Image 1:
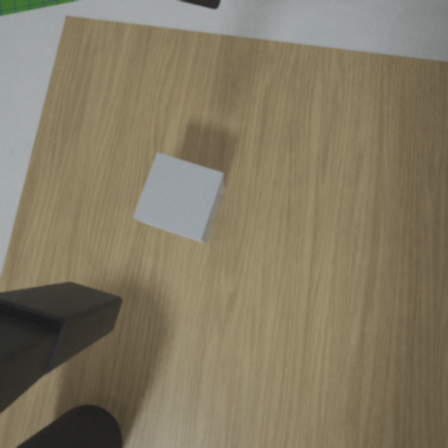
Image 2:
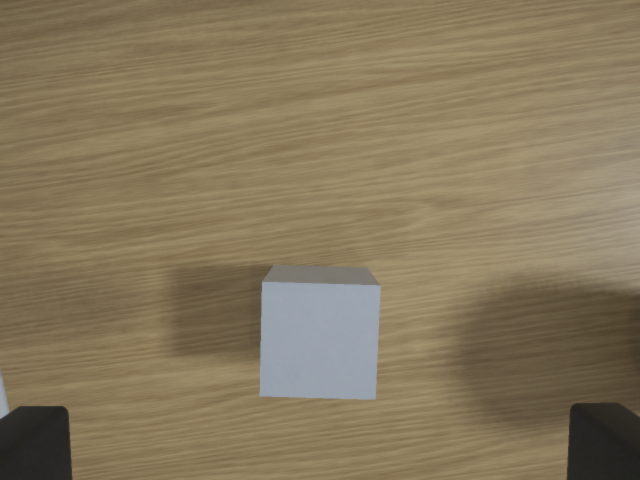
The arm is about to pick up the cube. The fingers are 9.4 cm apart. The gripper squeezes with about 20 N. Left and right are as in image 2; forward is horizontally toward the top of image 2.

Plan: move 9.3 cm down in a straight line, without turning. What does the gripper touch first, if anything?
Nothing
